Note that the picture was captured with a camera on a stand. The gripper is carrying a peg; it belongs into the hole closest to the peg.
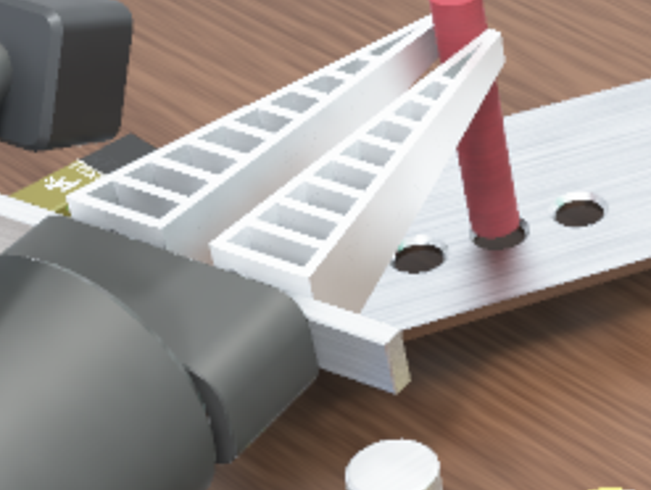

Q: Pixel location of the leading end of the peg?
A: (495, 222)
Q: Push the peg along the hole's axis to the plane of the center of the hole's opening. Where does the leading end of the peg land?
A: (496, 229)
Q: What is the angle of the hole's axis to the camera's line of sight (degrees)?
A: 53.3°
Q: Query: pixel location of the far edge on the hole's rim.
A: (497, 217)
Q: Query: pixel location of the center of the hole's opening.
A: (499, 231)
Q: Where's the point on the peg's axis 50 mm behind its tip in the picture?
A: (469, 74)
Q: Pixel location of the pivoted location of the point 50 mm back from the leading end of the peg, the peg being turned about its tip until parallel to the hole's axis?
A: (475, 72)
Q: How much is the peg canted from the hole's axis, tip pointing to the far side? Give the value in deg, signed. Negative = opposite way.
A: 1.0
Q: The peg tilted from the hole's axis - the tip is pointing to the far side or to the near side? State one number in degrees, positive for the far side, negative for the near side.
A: 1.0
